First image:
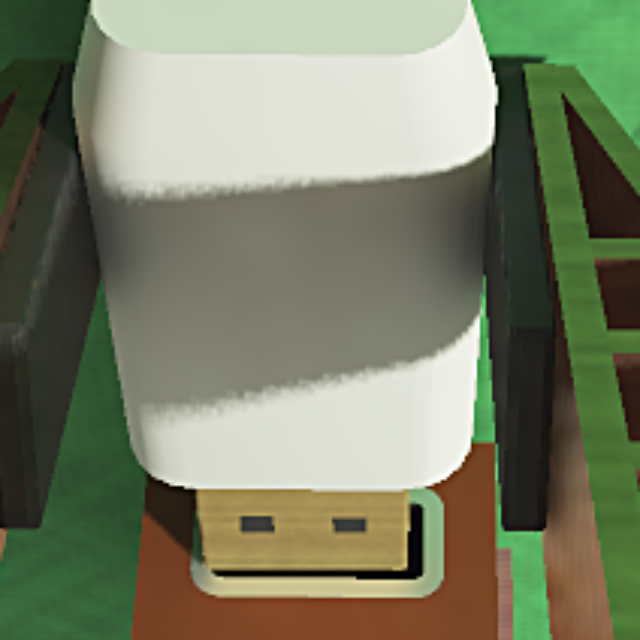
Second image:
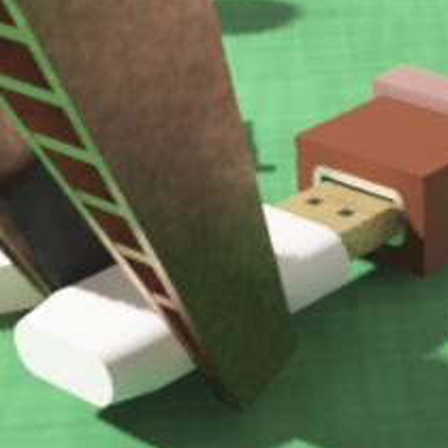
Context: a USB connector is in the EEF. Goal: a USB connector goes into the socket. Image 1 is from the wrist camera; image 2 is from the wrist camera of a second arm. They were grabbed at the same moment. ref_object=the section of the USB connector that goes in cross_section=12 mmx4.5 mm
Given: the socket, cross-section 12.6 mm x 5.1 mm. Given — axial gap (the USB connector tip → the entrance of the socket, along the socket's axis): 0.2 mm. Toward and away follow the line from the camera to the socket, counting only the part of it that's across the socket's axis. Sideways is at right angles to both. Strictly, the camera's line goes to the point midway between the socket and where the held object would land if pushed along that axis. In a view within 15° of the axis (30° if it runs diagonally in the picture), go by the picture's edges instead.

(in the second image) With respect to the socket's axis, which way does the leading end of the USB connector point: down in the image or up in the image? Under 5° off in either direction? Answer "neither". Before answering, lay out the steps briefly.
Leading end at [361, 207]
30 mm back along its center line: [184, 299]
If it were straight, that would be at [186, 300]
The difference has a component of 1.0 px up in the image
At about 8.86 px/mm, that's 1.0 / 8.86 = 0.1 mm
Its tail end leans asin(0.1 / 30) = 0° that way
So: neither
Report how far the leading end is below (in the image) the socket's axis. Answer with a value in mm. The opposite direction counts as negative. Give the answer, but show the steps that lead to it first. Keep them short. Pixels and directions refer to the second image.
Leading end at [361, 207], socket at [358, 205]
Gap along the axis ≈ 0.2 mm
Pushed straight in, it lands at [362, 207]
Its miss has a component of 3.7 px down in the image
Scale that way ≈ 7.96 px/mm
Offset = 3.7 / 7.96 = 0.5 mm
So: 0.5
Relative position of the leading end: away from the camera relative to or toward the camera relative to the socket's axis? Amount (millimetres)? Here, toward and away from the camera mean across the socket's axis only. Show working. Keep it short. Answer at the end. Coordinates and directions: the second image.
The second image: leading end at [361, 207], socket at [358, 205]
The first image: leading end at [306, 537], socket at [318, 539]
Let g be the gap along the axis, d the offset away from the second image's camera, and s the offset downward in the second image
s ≈ 0.5 mm
In the second image it looks -0.2 mm out along the axis: 0.75 g + 0.67 d = -0.2
In the first image it looks -0.7 mm across the axis (right is positive): 0.86 d - 0.51 s = -0.7
Solving: g = 0.2 mm, d = -0.5 mm
So: Toward, 0.5 mm
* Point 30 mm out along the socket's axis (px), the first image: [302, 245]
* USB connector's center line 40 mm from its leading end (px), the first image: [285, 110]
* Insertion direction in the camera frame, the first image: [-0.01, 0.61, 0.79]
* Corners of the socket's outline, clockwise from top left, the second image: [320, 174], [396, 200], [397, 237], [322, 210]
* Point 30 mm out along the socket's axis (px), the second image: [182, 297]
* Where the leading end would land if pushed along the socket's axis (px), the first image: [306, 538]
